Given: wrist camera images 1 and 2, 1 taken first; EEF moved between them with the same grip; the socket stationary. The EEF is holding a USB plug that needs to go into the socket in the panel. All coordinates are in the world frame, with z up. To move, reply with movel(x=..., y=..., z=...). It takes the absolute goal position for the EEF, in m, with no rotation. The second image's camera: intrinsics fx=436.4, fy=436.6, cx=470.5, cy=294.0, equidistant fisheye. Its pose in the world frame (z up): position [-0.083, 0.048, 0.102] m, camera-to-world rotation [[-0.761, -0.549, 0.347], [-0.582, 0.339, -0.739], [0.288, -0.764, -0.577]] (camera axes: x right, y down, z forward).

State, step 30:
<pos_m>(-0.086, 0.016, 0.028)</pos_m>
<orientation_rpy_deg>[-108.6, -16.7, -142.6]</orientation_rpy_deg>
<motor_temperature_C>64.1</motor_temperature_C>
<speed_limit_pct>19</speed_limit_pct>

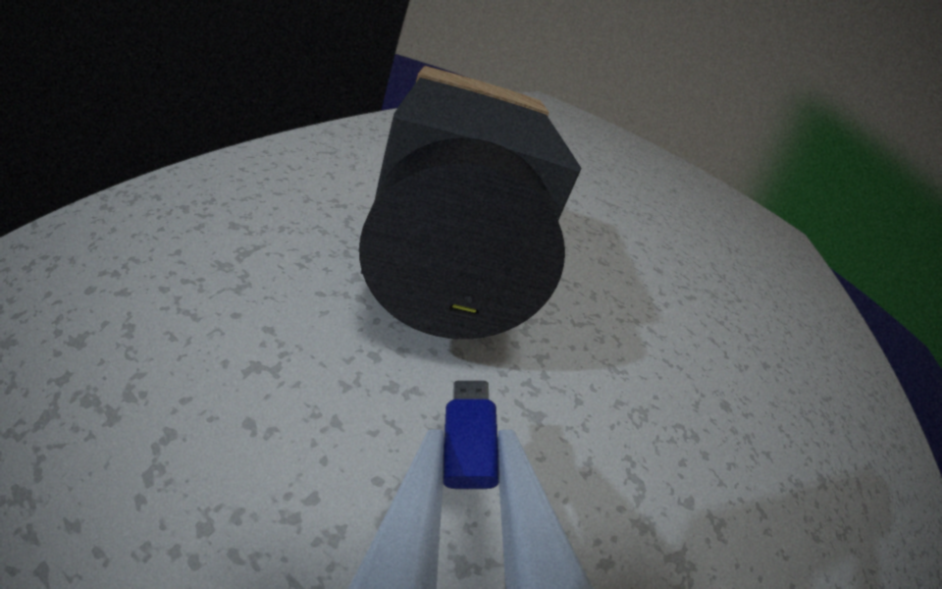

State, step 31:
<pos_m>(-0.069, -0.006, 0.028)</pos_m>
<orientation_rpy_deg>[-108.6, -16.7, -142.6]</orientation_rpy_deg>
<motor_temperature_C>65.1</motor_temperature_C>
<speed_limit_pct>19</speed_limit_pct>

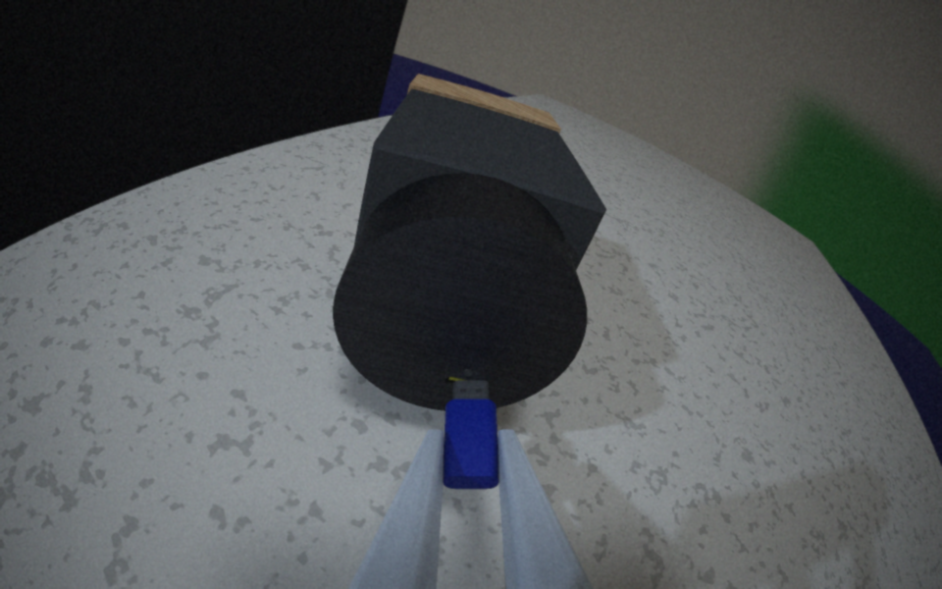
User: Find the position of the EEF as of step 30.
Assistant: (-0.086, 0.016, 0.028)

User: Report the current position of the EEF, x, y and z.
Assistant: (-0.069, -0.006, 0.028)

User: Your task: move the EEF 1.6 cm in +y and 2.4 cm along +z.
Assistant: movel(x=-0.069, y=0.010, z=0.052)
